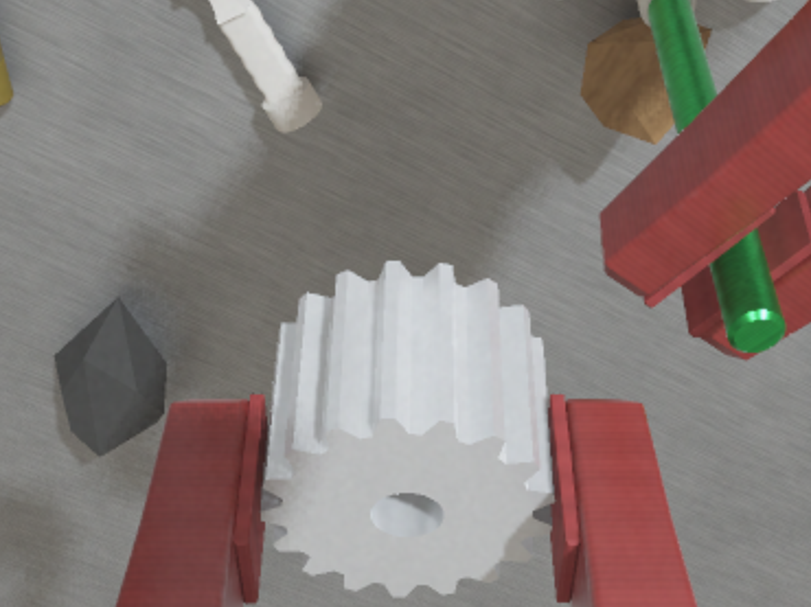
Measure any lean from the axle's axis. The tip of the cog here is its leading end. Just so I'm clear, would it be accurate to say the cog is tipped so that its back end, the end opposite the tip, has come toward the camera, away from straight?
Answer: No
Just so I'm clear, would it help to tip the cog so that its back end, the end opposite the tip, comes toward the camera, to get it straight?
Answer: Yes
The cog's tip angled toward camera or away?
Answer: toward
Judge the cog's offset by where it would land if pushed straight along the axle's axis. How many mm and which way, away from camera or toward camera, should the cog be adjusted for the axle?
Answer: 6 mm away from the camera.
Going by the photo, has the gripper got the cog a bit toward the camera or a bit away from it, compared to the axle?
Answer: A bit toward the camera, 6 mm.
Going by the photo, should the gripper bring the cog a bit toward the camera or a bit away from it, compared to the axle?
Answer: A bit away from the camera, 6 mm.
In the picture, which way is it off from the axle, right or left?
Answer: left
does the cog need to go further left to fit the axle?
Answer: no
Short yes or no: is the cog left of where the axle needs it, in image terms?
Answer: Yes
